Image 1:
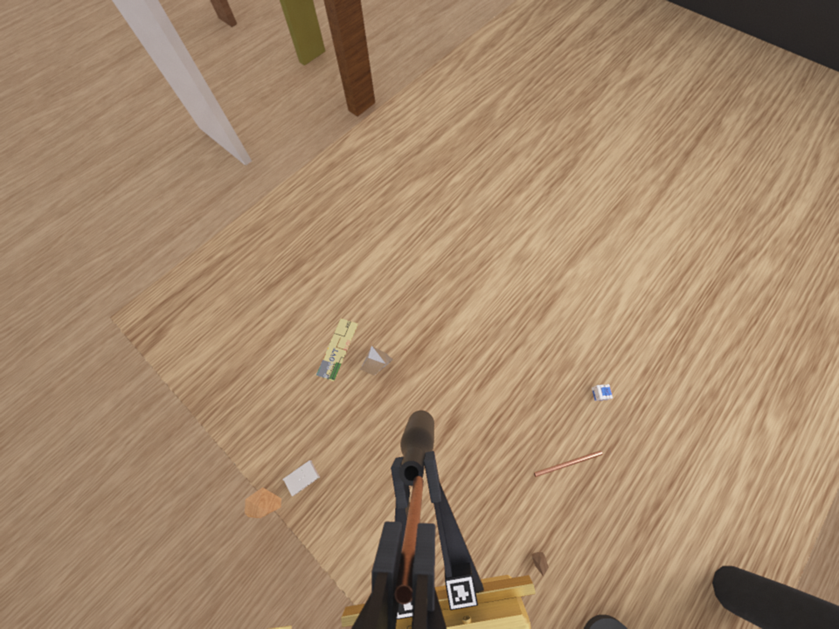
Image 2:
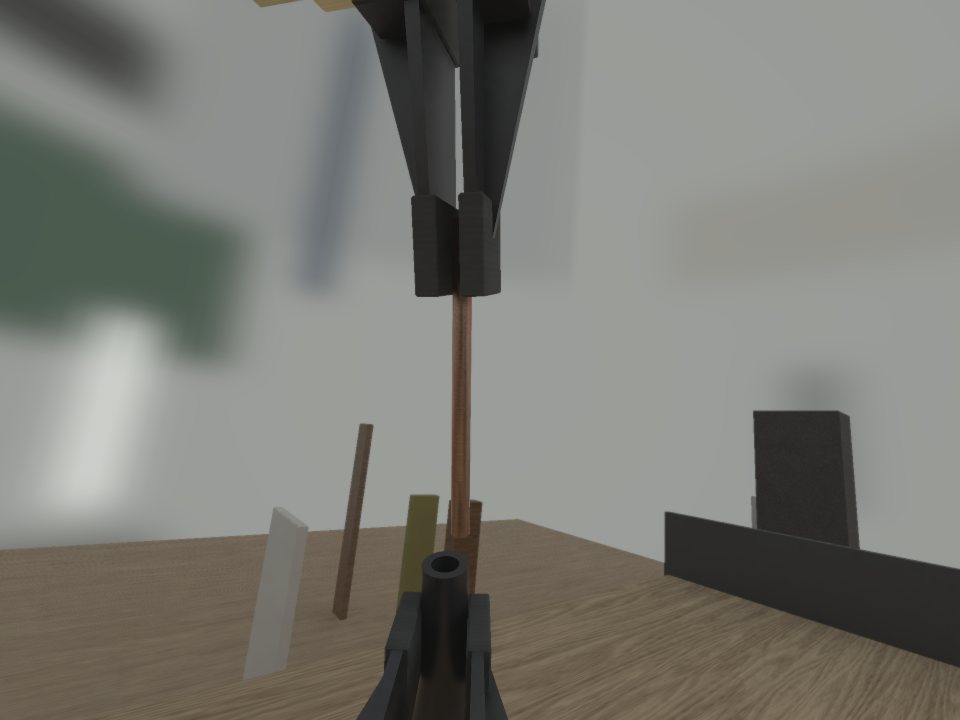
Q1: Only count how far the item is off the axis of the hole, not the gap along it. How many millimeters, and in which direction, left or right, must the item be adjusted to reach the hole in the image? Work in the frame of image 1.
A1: 5.0 mm, left
